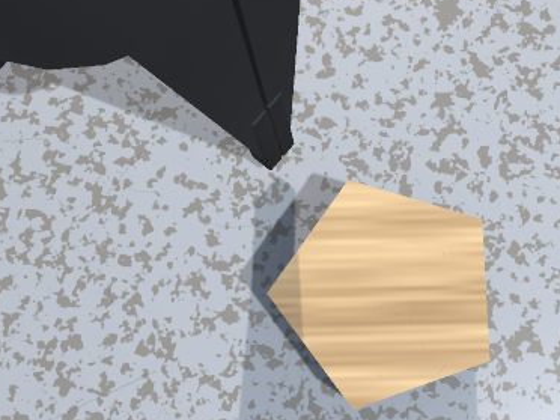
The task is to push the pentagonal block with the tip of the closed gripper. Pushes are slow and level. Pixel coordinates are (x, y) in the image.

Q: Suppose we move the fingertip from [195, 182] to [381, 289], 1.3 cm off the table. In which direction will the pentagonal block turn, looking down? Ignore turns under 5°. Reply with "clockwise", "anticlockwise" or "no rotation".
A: no rotation

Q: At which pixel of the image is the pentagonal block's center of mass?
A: [385, 293]
